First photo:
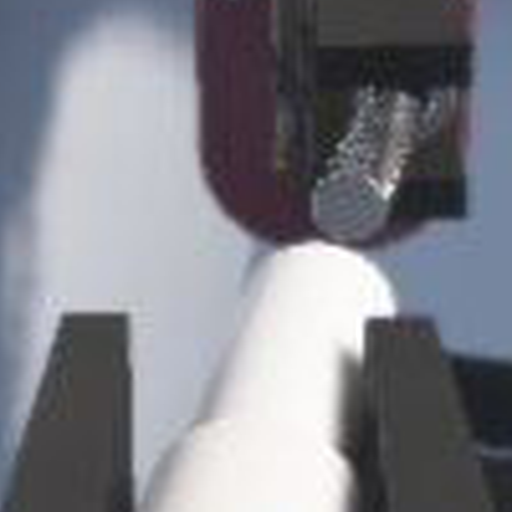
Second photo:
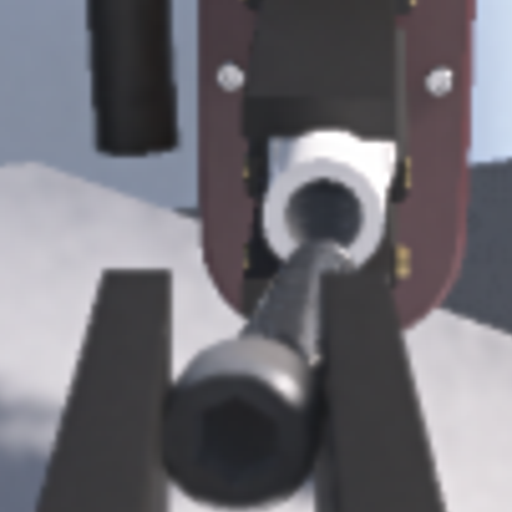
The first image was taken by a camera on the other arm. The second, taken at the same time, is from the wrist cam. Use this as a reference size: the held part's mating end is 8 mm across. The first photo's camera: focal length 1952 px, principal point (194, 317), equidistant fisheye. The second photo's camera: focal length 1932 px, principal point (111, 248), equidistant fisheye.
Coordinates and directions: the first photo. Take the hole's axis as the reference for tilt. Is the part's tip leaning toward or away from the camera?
It's leaning toward the camera.
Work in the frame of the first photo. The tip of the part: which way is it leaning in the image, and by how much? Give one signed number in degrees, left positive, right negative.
3°
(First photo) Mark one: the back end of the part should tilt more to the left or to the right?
left
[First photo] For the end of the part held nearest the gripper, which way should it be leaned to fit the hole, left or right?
left
